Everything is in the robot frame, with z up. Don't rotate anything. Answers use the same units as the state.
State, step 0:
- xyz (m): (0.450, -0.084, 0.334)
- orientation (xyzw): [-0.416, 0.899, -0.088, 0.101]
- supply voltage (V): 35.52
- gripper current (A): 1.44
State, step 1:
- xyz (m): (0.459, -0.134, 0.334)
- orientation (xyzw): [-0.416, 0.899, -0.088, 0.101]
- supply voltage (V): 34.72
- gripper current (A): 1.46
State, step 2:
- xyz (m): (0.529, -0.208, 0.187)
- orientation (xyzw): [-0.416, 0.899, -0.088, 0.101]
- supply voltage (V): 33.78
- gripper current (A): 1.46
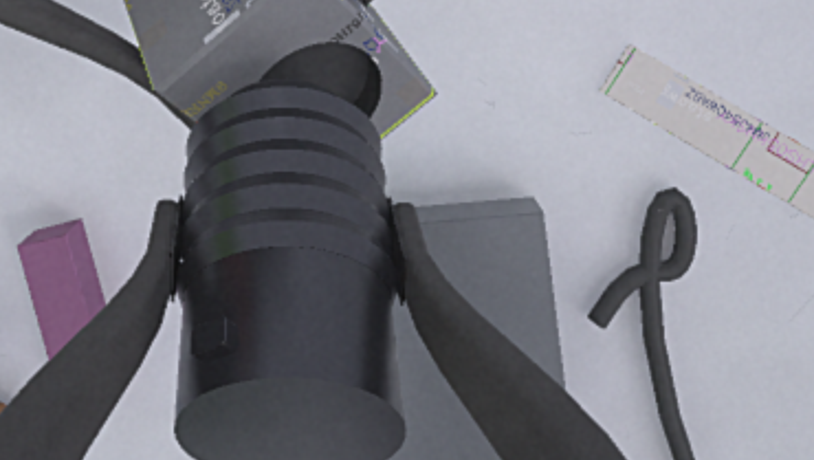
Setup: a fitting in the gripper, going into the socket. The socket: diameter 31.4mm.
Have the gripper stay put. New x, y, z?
(0.529, -0.208, 0.187)
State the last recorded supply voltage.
33.78 V
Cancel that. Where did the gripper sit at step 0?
(0.450, -0.084, 0.334)
